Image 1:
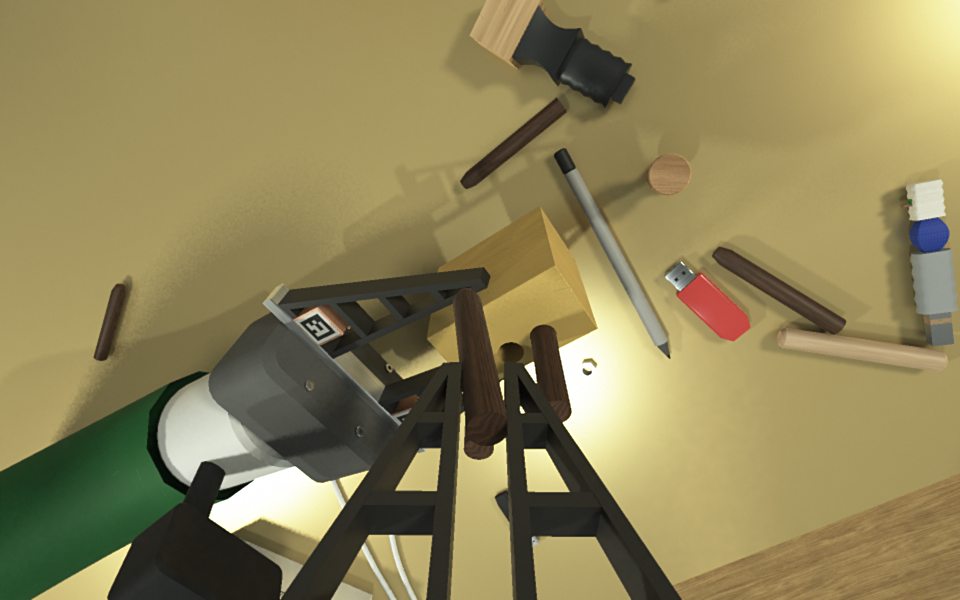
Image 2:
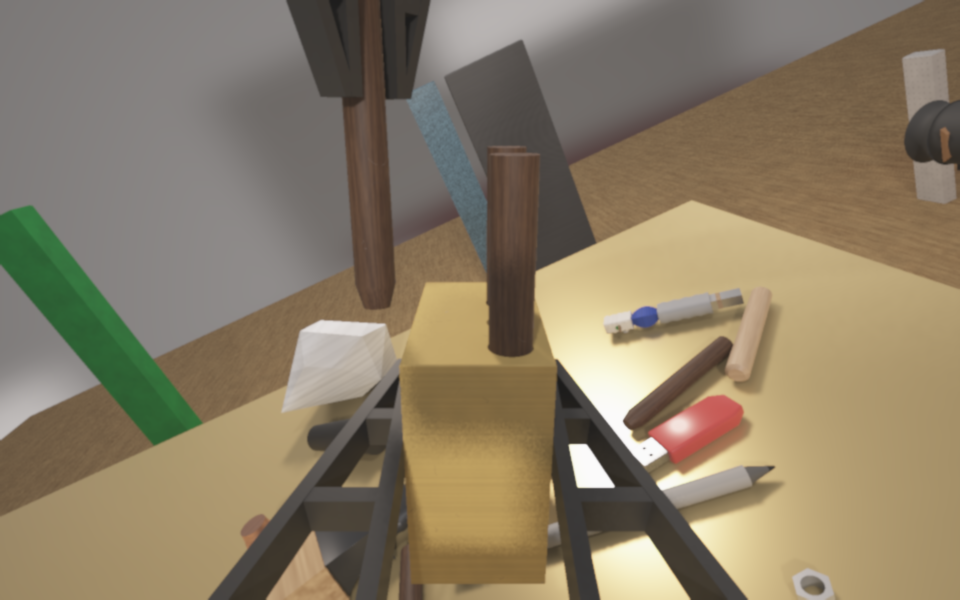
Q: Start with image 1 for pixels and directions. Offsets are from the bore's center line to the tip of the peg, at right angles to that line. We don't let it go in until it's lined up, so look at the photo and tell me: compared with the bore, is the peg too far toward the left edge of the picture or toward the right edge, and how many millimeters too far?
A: Toward the left edge, 16.4 mm
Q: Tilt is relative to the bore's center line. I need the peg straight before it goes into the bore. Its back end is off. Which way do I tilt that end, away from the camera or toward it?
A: Away from the camera.
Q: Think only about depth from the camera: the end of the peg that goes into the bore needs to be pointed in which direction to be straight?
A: Toward the camera
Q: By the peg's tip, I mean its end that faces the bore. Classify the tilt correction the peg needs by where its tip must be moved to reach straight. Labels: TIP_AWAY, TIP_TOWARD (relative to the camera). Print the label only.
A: TIP_TOWARD
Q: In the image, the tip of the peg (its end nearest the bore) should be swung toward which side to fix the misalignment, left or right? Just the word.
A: right
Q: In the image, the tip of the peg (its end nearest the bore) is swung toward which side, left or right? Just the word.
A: left
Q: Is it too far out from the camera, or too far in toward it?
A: Too far in toward the camera, 28.0 mm.
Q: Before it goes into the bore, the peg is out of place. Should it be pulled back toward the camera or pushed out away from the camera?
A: Pushed out
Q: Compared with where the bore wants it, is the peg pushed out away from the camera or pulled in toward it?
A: Pulled in
